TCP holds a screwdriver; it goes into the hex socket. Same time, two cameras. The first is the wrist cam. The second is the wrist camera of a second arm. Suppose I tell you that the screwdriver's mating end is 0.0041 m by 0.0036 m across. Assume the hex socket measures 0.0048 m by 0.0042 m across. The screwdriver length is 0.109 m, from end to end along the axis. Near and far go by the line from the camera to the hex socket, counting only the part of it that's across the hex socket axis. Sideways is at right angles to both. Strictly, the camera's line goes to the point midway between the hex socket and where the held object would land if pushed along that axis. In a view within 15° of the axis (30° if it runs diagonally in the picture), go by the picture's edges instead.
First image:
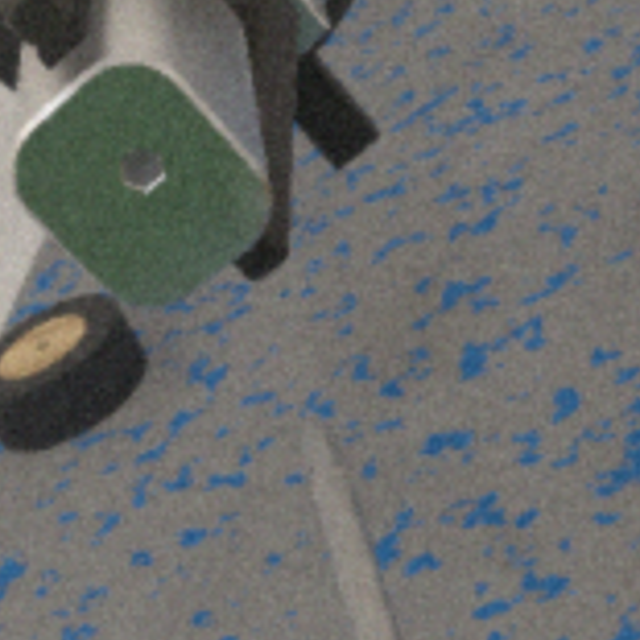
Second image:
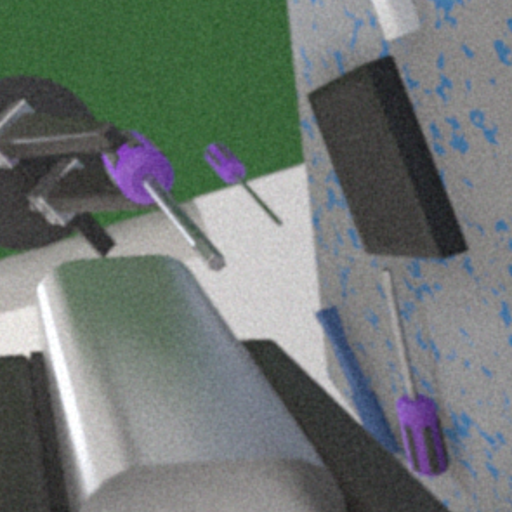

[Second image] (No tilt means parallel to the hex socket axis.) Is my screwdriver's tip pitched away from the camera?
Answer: No.

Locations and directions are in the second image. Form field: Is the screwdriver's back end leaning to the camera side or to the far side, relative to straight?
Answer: The back end leans 4° to the far side.

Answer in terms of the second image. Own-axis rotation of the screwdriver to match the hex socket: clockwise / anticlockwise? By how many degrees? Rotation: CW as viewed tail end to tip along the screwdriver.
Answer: anticlockwise, 15 degrees

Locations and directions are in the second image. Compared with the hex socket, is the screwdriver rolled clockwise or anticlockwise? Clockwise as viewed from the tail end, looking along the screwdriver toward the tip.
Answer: clockwise
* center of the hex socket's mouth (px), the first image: (141, 169)
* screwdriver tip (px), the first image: (316, 434)
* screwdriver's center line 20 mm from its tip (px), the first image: (348, 539)
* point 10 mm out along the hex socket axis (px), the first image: (142, 207)
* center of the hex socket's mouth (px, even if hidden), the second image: (106, 326)
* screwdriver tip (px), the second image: (216, 263)
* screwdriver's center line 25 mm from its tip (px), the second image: (185, 225)
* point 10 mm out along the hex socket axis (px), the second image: (97, 299)
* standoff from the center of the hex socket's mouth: 0.0238 m
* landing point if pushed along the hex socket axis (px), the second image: (261, 320)
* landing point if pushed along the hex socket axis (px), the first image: (298, 328)

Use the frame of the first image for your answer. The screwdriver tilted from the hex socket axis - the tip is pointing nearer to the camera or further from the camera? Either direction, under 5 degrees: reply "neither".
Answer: neither
